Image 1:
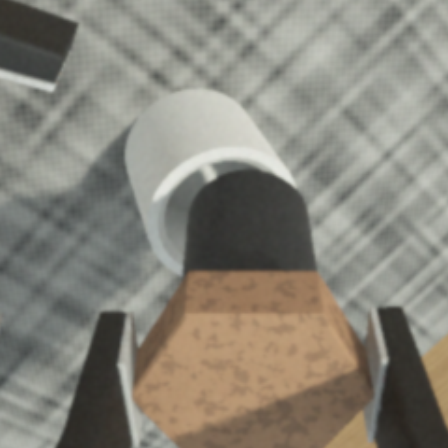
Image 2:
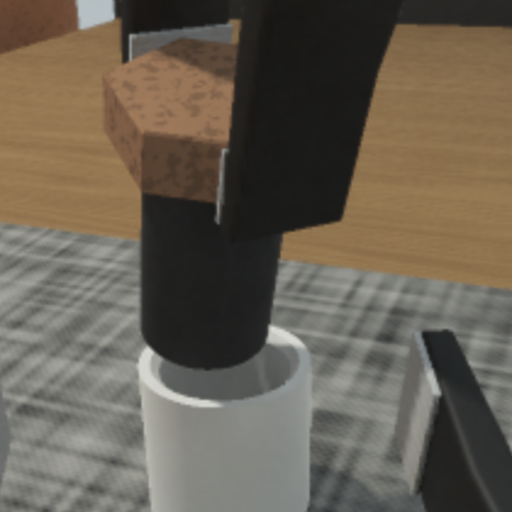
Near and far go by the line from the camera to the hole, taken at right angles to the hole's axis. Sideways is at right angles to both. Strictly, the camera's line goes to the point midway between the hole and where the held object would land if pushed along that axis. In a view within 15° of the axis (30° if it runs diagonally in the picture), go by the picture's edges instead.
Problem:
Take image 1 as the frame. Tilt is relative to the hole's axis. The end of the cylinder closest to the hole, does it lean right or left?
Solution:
It leans right.
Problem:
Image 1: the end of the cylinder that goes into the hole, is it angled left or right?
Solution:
right
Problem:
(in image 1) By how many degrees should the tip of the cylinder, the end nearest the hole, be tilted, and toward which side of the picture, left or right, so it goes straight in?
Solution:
14° to the left
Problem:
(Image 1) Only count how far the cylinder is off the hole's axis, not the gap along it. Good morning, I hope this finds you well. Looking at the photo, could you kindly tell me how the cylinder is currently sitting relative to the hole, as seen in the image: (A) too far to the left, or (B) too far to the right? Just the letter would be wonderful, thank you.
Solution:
B
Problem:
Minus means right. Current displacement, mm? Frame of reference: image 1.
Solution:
-5.1 mm
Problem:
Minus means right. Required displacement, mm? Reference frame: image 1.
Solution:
5.1 mm
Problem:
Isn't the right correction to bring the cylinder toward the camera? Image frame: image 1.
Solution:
No
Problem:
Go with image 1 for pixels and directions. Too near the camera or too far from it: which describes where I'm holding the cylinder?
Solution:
Too near the camera.
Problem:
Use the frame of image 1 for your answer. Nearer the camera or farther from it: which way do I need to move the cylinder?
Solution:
Farther from it.
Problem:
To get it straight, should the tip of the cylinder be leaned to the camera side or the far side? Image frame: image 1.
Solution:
Lean it 6° to the camera side.
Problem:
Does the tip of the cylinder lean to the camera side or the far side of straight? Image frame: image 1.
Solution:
It leans to the far side, by 6°.
